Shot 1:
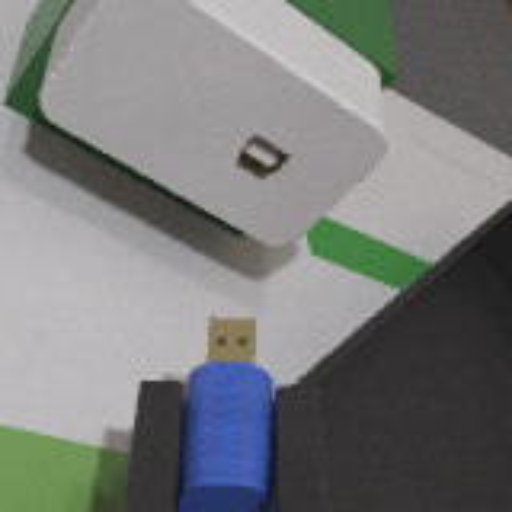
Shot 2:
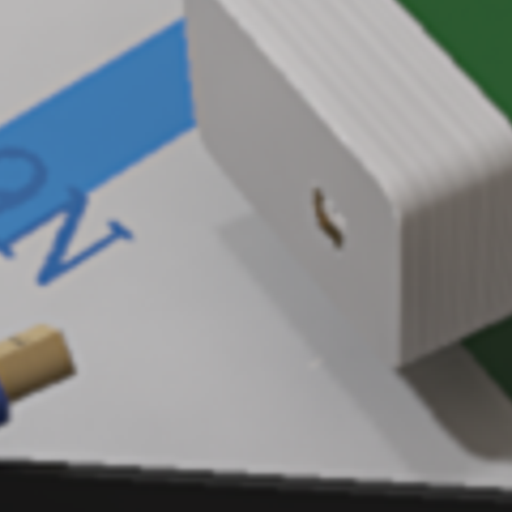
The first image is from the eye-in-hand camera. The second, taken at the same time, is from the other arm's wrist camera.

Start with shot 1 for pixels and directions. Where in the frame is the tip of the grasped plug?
(232, 331)
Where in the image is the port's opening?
(260, 158)
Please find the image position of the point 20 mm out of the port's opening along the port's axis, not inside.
(260, 224)
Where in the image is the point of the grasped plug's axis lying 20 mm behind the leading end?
(228, 422)
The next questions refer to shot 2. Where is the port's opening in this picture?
(329, 220)
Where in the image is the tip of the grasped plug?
(61, 348)
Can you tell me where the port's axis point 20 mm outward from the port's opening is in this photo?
(216, 270)
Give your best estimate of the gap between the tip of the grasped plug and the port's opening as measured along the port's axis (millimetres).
45
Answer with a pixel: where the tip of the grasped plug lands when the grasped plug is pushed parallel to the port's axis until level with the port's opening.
(322, 233)
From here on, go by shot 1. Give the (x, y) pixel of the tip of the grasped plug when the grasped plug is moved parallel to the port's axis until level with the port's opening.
(238, 168)
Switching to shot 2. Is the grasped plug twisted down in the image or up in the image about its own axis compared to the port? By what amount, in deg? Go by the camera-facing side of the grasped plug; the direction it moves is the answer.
34.3° up
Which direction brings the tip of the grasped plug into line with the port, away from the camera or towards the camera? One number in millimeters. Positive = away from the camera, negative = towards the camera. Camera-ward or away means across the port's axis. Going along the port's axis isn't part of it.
-5
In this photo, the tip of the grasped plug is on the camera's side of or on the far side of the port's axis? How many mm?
5 mm to the far side
